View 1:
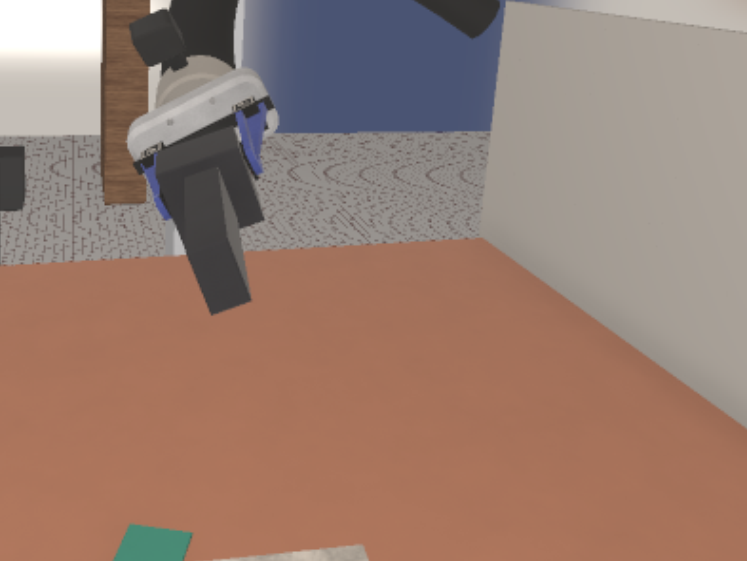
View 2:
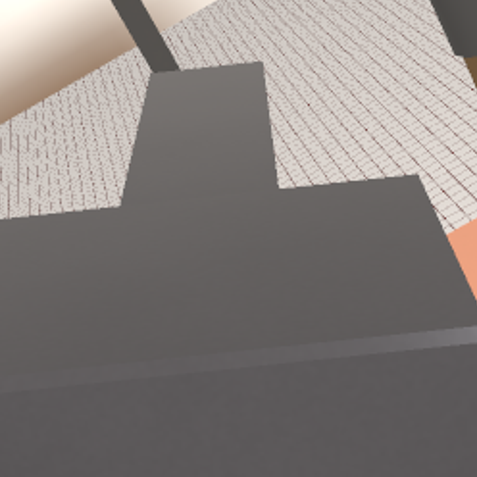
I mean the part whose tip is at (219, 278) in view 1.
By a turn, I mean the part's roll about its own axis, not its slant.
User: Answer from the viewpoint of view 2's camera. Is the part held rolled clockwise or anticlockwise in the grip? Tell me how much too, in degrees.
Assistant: anticlockwise, 8.1°
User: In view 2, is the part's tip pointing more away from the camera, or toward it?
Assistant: away
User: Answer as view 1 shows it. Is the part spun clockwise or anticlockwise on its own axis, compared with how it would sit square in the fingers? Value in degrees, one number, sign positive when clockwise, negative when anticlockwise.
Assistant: 8.1
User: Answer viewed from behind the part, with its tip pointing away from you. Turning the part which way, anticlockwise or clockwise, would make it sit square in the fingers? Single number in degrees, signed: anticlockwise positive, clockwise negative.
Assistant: -8.1
